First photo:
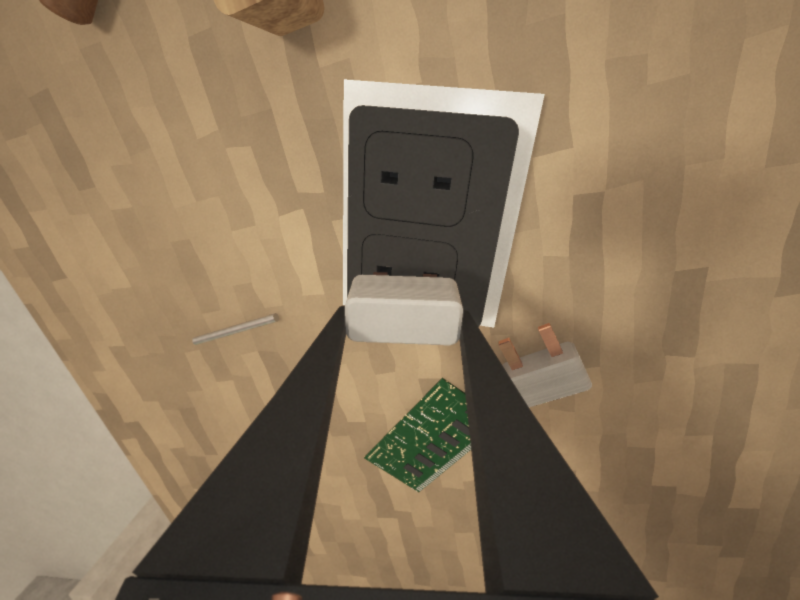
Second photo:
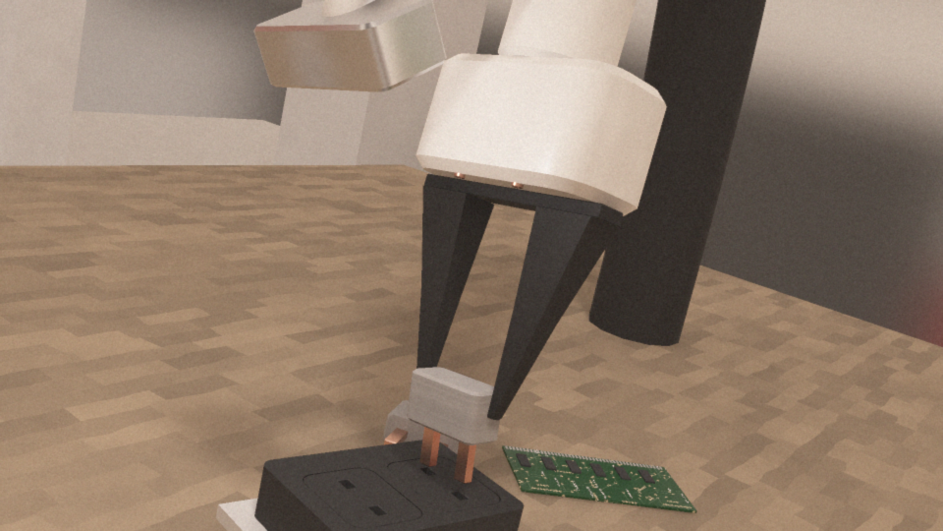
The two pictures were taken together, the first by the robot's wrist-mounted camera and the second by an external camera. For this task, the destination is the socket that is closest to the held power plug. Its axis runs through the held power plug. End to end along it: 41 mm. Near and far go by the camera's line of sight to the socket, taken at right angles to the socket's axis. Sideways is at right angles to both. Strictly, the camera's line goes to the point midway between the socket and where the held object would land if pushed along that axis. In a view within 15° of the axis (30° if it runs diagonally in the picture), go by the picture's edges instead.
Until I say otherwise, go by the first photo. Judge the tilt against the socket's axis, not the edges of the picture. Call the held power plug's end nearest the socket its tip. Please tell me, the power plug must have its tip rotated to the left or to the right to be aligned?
To the right.
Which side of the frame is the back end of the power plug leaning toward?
Right
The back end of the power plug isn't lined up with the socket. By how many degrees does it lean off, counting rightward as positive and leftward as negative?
+9°
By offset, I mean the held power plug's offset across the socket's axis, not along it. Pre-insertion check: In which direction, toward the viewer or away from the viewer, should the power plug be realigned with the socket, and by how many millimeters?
Away from the viewer, 0.8 mm
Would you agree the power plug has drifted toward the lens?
Yes
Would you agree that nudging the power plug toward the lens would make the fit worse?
Yes
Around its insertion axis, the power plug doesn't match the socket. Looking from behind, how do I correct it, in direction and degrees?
Clockwise by 2°
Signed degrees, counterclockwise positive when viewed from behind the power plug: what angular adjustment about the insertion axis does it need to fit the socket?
-2
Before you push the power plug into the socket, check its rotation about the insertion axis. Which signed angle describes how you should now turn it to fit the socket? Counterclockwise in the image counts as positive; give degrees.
-2°
